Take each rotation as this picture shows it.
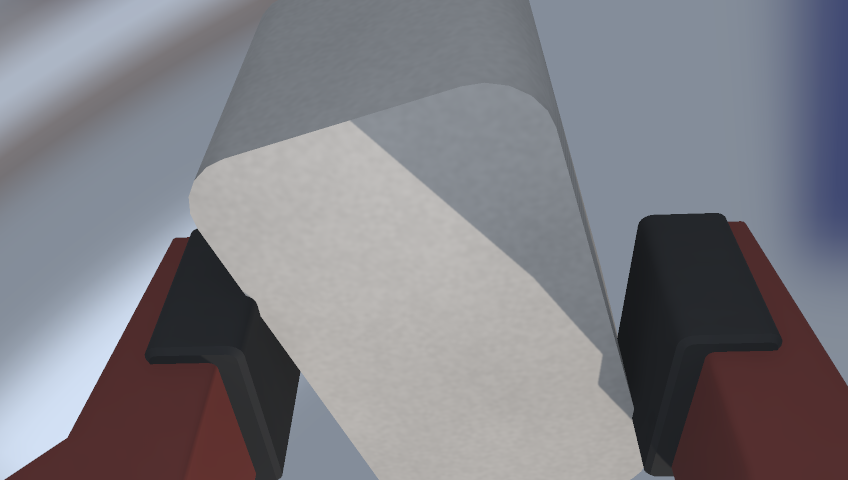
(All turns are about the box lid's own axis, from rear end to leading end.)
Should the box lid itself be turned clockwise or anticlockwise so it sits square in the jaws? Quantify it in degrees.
16.7° clockwise
